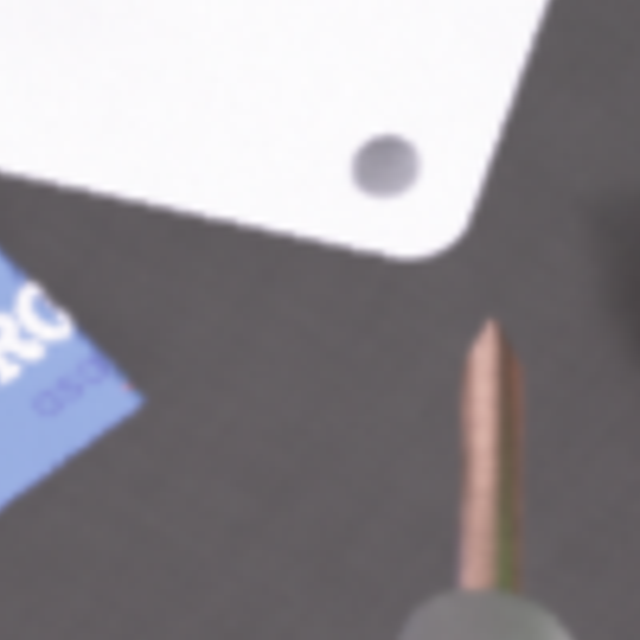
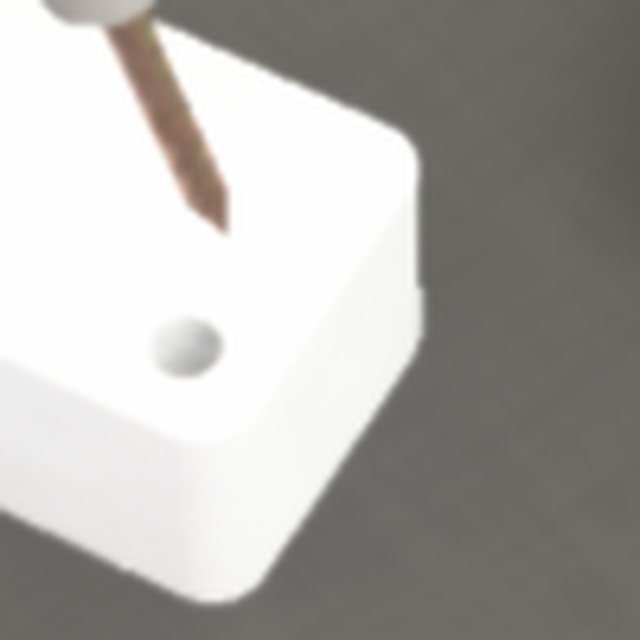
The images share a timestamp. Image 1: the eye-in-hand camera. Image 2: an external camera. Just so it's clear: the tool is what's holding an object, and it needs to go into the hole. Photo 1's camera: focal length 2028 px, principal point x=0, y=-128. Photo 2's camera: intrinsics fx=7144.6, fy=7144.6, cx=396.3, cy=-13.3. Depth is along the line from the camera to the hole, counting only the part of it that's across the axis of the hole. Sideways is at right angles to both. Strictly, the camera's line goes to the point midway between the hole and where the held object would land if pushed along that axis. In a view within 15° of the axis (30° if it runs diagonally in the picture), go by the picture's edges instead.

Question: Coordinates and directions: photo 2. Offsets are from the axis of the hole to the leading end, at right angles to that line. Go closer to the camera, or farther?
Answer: Farther.
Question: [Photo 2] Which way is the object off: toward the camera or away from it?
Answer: Toward the camera, 4 mm.
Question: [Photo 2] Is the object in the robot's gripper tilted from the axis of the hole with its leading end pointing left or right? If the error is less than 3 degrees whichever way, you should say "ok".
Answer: Right
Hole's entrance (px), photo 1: x=385, y=167
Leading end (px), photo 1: x=494, y=322
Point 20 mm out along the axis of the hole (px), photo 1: x=425, y=273
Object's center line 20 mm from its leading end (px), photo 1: x=491, y=470
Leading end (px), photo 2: x=225, y=235
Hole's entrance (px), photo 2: x=185, y=347
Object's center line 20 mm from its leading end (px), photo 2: x=165, y=108
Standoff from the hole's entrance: 24 mm
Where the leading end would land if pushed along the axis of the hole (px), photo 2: x=233, y=383
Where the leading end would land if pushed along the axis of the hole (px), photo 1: x=439, y=191
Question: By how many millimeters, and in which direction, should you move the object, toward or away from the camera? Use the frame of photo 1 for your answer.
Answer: 5 mm toward the camera
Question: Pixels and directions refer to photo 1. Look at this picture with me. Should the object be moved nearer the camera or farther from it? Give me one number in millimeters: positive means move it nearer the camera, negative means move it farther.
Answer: +5 mm
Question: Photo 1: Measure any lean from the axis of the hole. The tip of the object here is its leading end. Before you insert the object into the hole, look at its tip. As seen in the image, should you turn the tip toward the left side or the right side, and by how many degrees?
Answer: The left side, 13 degrees
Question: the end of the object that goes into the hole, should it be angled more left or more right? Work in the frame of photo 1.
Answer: left
